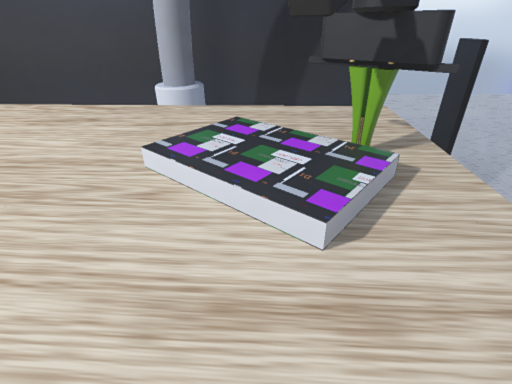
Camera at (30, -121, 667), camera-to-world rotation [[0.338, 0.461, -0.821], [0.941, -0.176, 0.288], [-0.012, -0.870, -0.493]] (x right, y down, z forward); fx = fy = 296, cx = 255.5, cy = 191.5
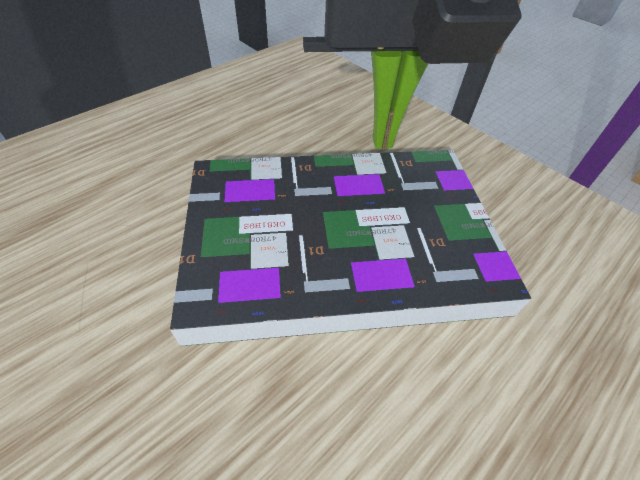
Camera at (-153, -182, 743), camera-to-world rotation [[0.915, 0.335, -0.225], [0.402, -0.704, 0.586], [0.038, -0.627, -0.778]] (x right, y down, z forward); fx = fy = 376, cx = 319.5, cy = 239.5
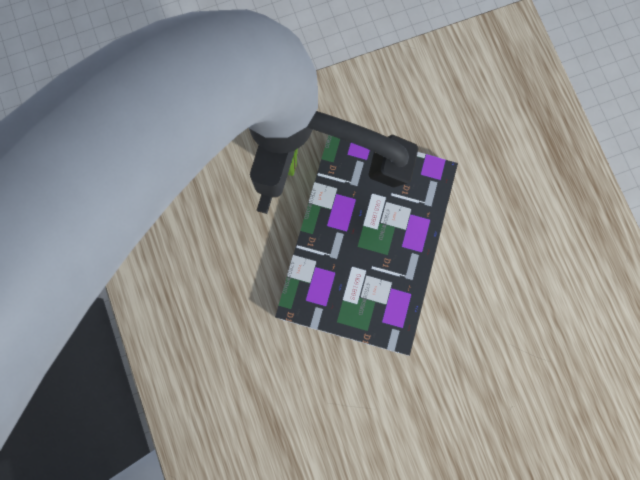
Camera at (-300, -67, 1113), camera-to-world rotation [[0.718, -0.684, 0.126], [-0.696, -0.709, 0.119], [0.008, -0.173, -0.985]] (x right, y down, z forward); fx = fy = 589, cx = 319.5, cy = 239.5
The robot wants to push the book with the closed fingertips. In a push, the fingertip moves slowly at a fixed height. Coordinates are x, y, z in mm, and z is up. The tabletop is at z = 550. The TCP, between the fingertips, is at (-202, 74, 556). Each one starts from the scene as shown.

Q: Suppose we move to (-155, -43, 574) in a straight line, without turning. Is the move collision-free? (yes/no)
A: no

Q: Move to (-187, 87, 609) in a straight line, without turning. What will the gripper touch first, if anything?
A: Nothing

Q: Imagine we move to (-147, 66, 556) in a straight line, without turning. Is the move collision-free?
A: No.

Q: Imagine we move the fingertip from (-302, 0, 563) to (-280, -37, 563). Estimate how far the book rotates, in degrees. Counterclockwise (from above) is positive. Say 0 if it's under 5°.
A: 13

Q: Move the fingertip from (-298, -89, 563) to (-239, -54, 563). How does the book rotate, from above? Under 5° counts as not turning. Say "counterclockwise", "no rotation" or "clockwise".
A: no rotation

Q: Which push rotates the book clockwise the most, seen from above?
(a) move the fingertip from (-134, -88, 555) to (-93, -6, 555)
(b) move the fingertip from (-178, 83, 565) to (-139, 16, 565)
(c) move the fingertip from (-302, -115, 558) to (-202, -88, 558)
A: (b)

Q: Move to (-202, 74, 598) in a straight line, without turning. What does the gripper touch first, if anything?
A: Nothing

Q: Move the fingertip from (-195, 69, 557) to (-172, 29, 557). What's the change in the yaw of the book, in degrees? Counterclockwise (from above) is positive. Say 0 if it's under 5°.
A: -11

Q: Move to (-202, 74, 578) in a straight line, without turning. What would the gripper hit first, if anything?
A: Nothing

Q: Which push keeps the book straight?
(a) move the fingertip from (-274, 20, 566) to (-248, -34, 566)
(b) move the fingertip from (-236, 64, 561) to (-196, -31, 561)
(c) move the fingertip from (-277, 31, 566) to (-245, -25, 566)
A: (b)

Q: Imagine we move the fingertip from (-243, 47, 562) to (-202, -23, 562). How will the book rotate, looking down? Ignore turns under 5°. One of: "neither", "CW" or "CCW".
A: neither

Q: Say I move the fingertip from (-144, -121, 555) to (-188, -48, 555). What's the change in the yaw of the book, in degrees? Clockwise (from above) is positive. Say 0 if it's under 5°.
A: 0

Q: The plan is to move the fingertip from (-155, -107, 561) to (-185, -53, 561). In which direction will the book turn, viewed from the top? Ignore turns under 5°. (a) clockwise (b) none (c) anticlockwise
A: b

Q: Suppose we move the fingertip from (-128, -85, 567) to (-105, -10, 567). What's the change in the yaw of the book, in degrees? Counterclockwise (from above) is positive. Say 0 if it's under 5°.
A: 20
